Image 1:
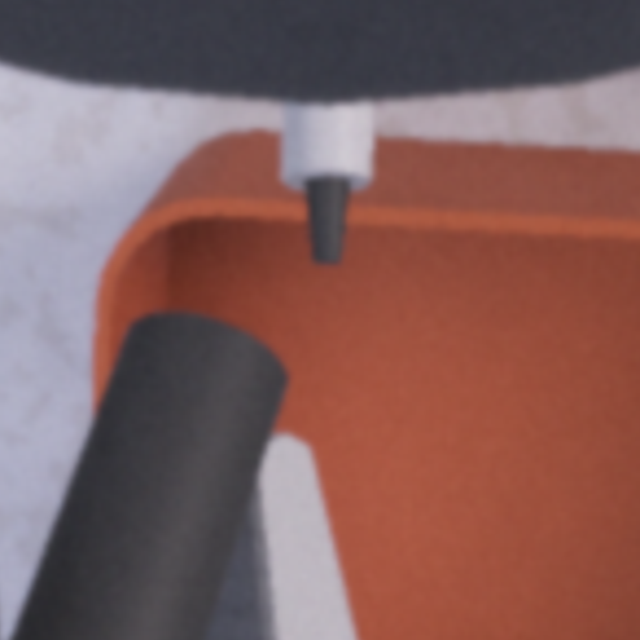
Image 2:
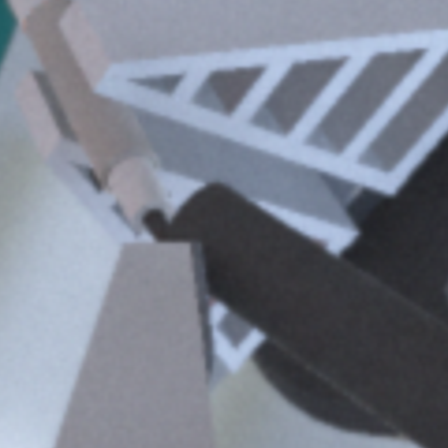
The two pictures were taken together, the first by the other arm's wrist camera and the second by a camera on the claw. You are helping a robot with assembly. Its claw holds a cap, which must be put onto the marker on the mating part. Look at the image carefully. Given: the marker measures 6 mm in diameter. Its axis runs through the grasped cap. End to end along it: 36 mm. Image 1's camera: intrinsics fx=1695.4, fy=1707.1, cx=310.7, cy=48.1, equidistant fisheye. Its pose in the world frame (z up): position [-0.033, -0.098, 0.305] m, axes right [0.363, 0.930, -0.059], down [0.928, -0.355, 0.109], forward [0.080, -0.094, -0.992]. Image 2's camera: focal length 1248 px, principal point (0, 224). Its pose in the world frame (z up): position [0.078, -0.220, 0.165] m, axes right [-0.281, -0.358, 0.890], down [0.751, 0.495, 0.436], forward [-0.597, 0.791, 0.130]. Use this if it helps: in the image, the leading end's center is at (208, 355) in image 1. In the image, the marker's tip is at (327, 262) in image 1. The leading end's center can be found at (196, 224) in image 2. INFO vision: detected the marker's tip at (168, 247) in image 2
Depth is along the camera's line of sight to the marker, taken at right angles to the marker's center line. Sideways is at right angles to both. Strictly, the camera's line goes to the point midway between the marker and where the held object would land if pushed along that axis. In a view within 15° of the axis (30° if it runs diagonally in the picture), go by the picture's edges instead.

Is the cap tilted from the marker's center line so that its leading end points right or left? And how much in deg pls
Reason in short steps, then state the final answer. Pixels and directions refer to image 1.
Leading end at (208, 355)
10 mm back along its center line: (159, 494)
If it were straight, that would be at (206, 513)
The difference has a component of 44.2 px left
At about 16.23 px/mm, that's 44.2 / 16.23 = 2.7 mm
Its back end leans asin(2.7 / 10) = 16° that way, so its leading end points right
Answer: 16° right

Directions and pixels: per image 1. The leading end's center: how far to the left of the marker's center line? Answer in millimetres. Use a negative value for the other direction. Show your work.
Leading end at (208, 355), marker at (327, 262)
Gap along the axis ≈ 5.2 mm
Pushed straight on, it lands at (209, 275)
Its miss has a component of 117.3 px left
Scale that way ≈ 15.87 px/mm
Offset = 117.3 / 15.87 = 7.4 mm
Answer: 7.4

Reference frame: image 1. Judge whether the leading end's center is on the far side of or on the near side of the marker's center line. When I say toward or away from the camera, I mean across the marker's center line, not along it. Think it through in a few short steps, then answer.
Image 1: leading end at (208, 355), marker at (327, 262)
Image 2: leading end at (196, 224), marker at (168, 247)
Let g be the gap along the axis, d the offset away from image 1's camera, and s the offset to the right in image 1
s ≈ -7.4 mm
In image 1 it looks 5.9 mm out along the axis: 0.98 g + 0.22 d + 0.01 s = 5.9
In image 2 it looks -0.8 mm out along the axis: 0.77 g - 0.52 d + 0.36 s = -0.8
Solving: g = 5.2 mm, d = 4.1 mm
Answer: far side

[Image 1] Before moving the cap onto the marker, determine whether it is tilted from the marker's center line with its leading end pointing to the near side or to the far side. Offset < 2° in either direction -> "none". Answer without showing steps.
far side
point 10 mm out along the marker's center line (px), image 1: (327, 423)
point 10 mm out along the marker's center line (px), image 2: (201, 309)
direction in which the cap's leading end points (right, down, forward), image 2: [-0.63, -0.49, 0.60]
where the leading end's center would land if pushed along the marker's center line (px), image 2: (178, 193)

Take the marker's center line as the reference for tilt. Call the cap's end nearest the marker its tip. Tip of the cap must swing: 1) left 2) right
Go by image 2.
2

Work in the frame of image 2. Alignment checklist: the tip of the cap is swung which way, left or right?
left
